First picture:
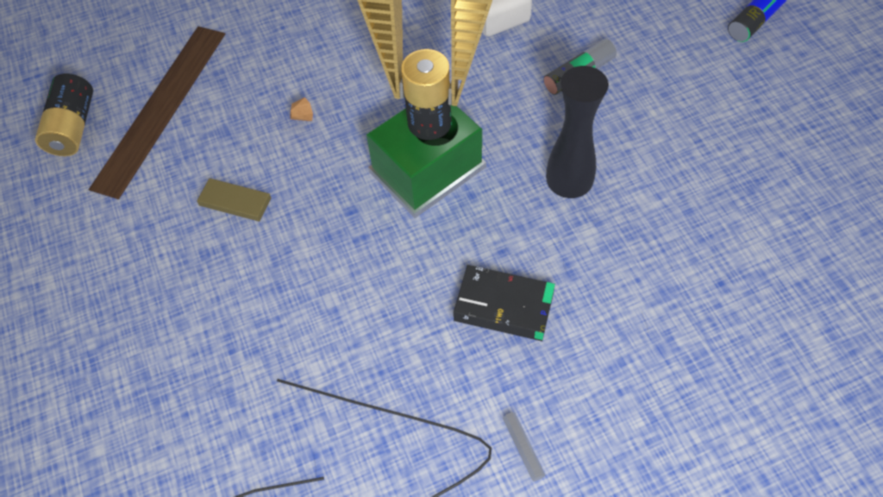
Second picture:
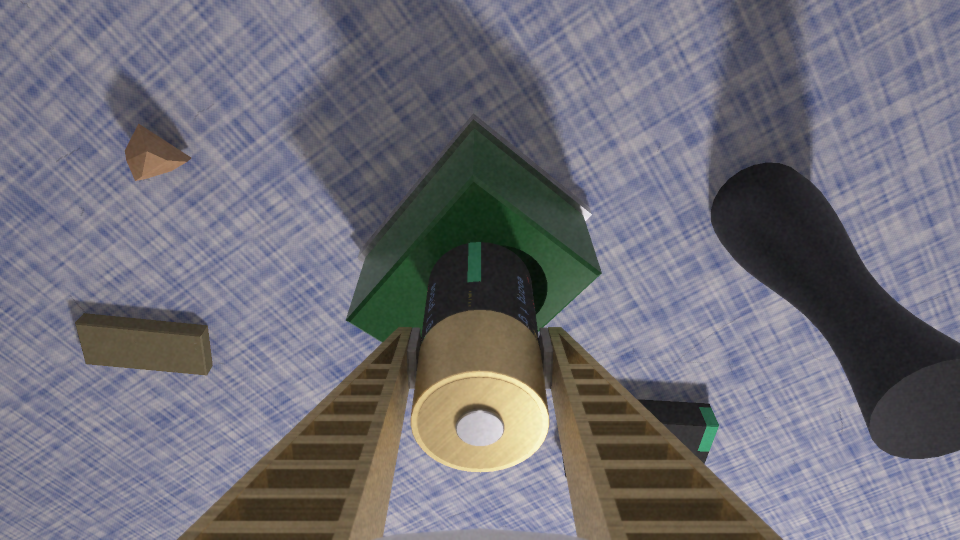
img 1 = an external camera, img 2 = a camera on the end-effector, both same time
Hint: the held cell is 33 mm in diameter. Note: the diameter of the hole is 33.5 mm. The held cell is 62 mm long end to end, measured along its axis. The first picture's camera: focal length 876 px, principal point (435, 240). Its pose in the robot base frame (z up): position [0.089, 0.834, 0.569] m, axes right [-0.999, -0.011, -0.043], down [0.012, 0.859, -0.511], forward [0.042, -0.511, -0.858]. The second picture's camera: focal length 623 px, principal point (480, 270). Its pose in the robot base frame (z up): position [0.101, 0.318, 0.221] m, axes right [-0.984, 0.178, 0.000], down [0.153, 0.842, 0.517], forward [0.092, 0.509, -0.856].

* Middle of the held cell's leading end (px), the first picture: (429, 122)
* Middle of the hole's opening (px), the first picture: (435, 127)
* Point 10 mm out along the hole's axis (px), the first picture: (435, 119)
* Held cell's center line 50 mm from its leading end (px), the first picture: (426, 77)
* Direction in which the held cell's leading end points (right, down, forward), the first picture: [0.04, 0.51, 0.86]
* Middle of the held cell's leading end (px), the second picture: (479, 286)
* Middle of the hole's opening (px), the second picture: (496, 290)
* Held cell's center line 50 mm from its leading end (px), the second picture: (479, 393)
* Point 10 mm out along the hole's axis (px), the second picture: (497, 307)
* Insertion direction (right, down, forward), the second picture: [0.00, -0.52, 0.86]
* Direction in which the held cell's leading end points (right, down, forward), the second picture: [0.00, -0.52, 0.86]
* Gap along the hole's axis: 2 mm
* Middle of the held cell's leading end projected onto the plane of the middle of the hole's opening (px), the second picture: (479, 283)
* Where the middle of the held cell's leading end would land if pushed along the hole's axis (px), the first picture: (429, 124)
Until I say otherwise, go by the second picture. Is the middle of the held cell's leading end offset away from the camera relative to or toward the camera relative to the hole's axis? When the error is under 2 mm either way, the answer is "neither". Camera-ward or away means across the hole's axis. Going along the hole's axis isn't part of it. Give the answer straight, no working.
Toward
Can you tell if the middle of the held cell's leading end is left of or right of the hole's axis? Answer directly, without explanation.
Left
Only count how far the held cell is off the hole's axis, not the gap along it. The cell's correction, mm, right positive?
5 mm
